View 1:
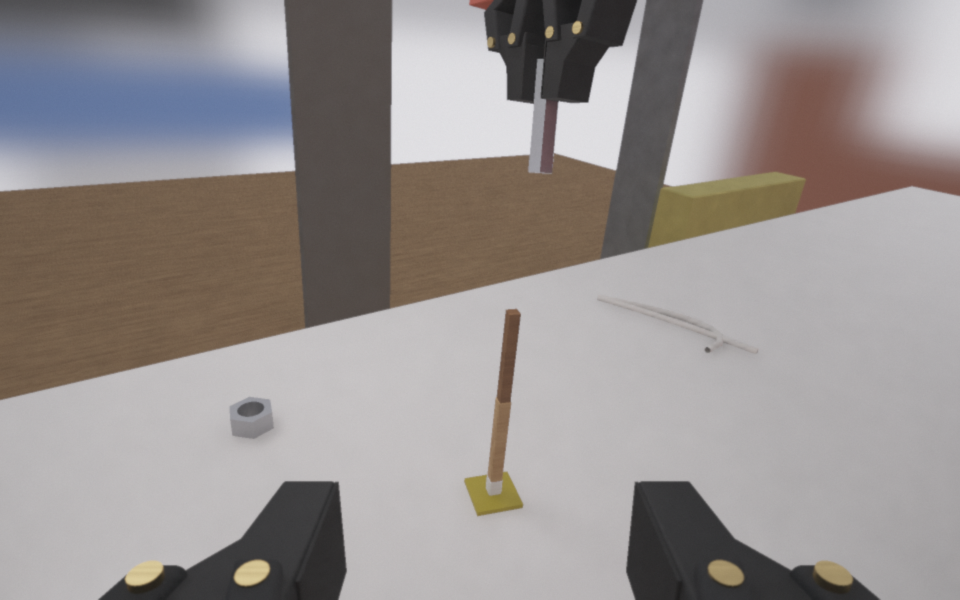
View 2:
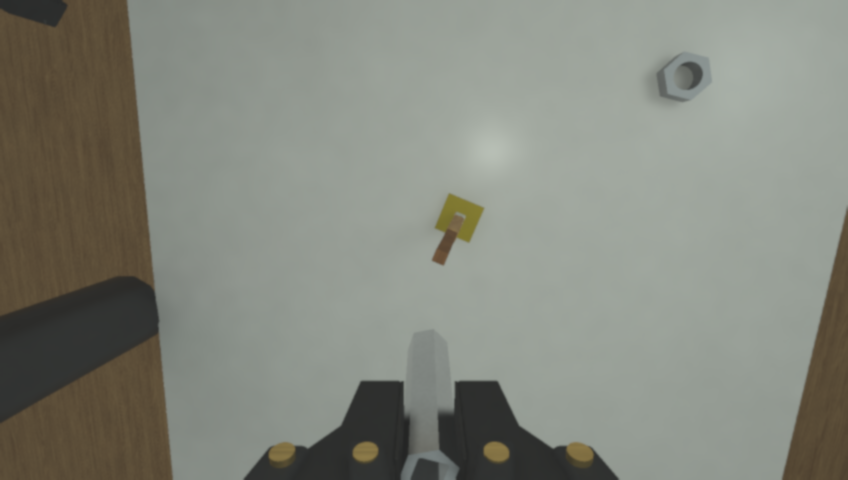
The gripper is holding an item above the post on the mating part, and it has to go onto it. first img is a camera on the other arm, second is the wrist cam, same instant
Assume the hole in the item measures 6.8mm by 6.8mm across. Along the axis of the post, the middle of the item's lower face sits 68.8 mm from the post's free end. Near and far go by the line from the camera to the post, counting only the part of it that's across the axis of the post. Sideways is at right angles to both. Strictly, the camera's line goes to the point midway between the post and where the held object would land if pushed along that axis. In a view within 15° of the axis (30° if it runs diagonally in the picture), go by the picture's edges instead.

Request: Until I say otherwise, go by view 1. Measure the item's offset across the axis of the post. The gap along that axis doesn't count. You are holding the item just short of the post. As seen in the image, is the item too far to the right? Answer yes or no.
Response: Yes
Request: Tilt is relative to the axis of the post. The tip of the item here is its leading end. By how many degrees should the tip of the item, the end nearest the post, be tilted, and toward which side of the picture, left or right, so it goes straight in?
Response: 2° to the left
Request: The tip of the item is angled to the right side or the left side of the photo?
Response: It is angled to the right side.
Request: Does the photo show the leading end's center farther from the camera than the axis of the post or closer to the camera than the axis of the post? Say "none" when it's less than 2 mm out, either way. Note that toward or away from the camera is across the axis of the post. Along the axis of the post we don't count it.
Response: Farther
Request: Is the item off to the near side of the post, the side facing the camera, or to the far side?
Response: far
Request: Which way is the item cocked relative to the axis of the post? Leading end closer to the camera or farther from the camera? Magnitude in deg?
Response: 11° closer
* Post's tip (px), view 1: [513, 311]
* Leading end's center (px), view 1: [540, 172]
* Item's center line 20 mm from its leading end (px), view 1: [544, 128]
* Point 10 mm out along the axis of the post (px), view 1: [515, 293]
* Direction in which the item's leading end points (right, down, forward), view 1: [-0.06, 0.97, 0.25]
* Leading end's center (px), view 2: [427, 345]
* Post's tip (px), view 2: [440, 257]
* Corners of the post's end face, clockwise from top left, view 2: [436, 248], [448, 254], [443, 266], [431, 260]
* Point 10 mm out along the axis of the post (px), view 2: [437, 262]
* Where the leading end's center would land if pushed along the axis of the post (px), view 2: [448, 281]
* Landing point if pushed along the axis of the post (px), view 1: [524, 303]
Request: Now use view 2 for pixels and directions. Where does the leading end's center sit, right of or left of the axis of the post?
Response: Right
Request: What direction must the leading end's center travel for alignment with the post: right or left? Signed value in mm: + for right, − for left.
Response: -8
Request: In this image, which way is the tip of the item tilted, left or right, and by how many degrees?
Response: Left, 10 degrees
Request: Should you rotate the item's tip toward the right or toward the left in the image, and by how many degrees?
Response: Toward the right, 10°
